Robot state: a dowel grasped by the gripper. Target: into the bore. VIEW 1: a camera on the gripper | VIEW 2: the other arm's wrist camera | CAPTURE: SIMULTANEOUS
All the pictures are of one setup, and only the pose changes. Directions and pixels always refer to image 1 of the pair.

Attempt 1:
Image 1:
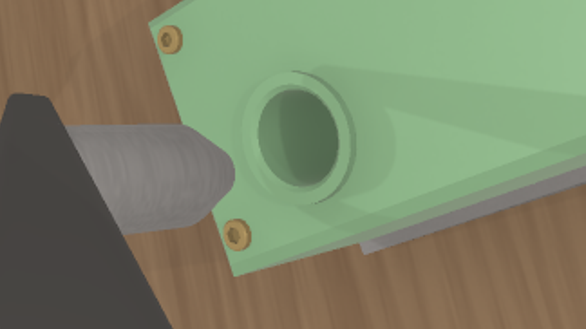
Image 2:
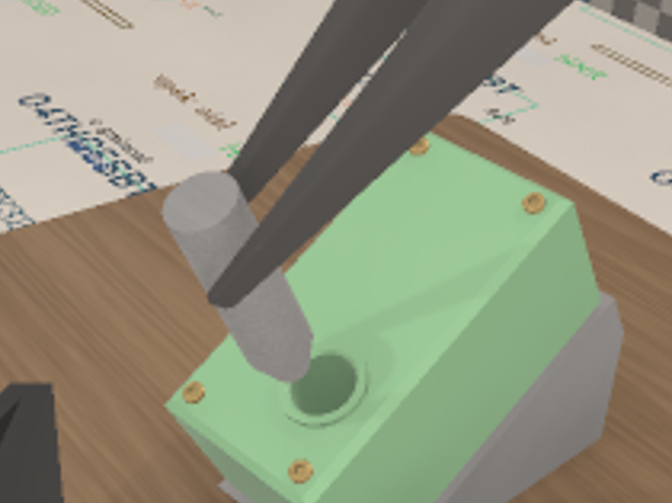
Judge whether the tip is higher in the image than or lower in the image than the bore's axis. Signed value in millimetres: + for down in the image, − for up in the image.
3.0

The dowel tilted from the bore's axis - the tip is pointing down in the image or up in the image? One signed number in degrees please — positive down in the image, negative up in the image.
3

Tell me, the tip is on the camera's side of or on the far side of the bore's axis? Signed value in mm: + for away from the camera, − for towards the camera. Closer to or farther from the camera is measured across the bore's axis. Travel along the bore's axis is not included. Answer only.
3.7

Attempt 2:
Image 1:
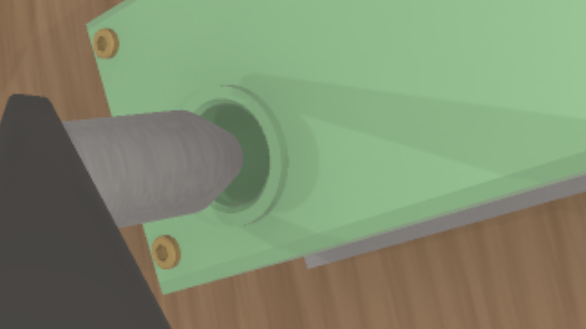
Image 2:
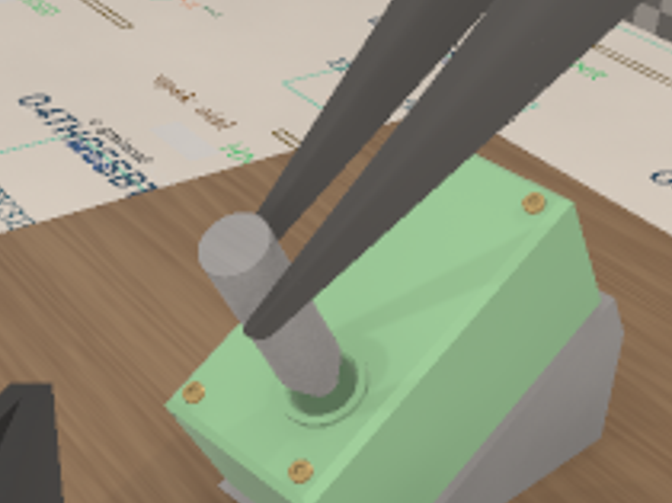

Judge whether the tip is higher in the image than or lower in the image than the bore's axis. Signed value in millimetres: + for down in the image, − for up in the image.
0.0

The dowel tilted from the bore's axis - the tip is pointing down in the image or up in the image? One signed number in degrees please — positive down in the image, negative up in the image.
0

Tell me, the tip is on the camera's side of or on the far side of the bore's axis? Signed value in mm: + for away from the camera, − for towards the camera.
0.0

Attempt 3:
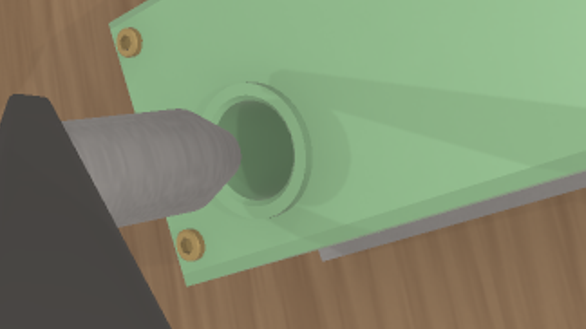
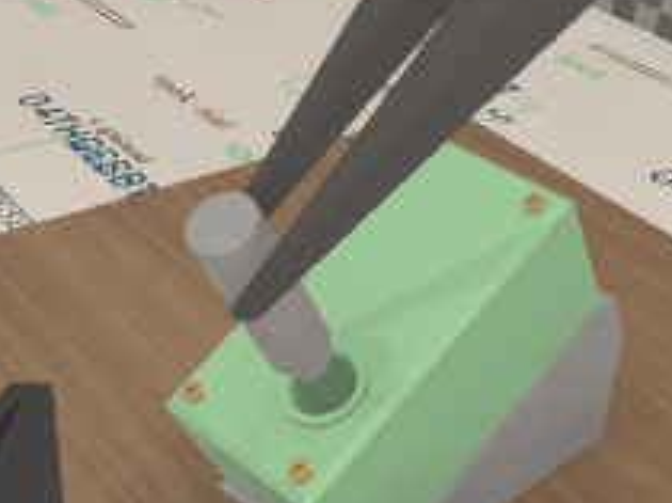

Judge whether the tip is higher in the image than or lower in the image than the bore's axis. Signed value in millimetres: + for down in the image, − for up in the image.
-0.2

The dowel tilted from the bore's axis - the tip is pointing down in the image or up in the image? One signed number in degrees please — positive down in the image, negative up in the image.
0

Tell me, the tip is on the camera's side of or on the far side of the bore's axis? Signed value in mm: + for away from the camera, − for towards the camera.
-0.1
